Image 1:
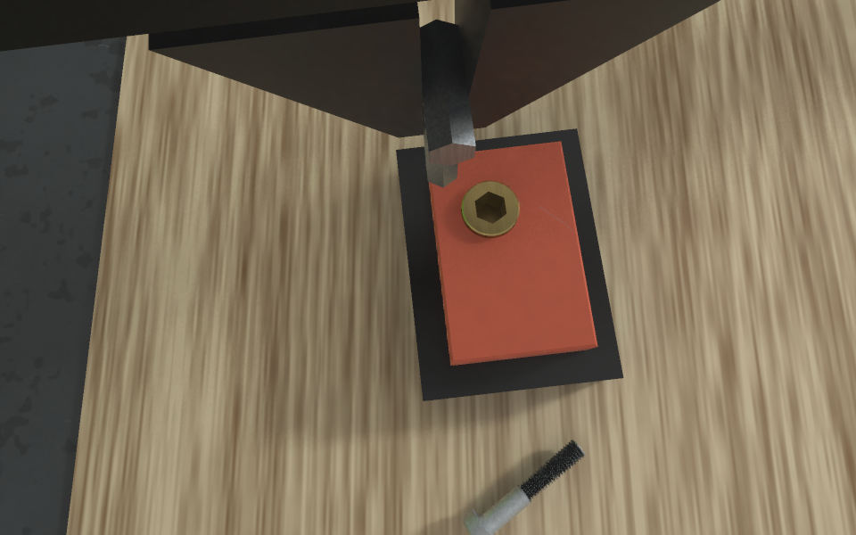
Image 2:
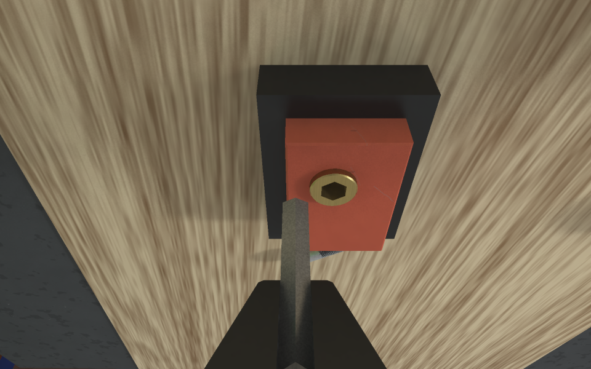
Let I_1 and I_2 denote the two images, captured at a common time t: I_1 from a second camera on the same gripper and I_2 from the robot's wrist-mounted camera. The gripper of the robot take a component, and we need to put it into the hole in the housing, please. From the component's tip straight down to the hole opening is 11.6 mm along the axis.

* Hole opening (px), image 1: (490, 207)
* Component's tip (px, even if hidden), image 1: (441, 172)
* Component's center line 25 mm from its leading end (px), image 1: (440, 126)
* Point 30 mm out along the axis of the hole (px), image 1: (501, 162)
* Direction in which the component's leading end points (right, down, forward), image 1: [0.03, 0.22, 0.98]
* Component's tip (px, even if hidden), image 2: (295, 205)
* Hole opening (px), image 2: (333, 191)
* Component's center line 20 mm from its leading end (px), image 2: (295, 265)
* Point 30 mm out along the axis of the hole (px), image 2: (341, 273)
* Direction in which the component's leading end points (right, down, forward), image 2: [0.00, -0.73, 0.68]
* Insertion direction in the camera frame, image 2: [0.00, -0.73, 0.68]
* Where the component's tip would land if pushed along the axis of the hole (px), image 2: (295, 177)
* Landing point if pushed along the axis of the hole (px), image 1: (441, 189)

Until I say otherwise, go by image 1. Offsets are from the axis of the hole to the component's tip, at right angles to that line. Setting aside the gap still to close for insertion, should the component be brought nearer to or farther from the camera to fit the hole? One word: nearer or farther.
nearer
